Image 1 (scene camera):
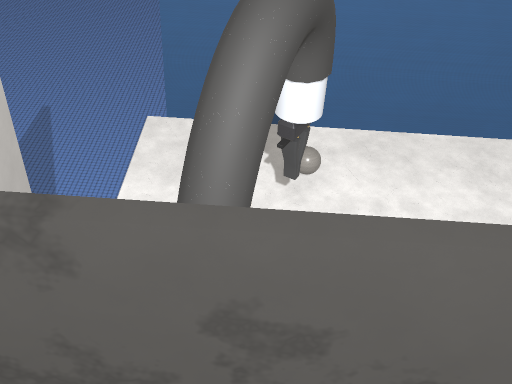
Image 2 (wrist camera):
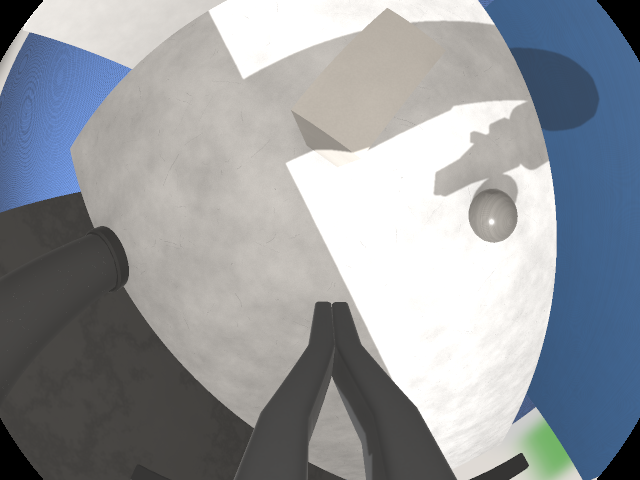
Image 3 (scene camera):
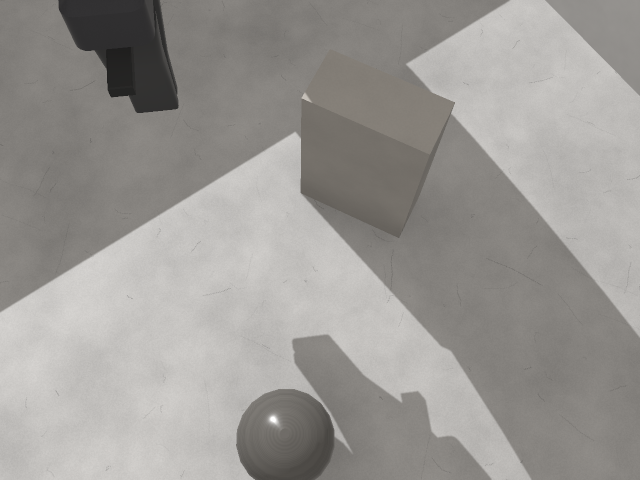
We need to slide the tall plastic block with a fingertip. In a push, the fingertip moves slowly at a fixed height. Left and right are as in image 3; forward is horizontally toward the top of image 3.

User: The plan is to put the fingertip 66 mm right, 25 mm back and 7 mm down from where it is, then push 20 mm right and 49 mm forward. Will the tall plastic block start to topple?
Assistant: Yes
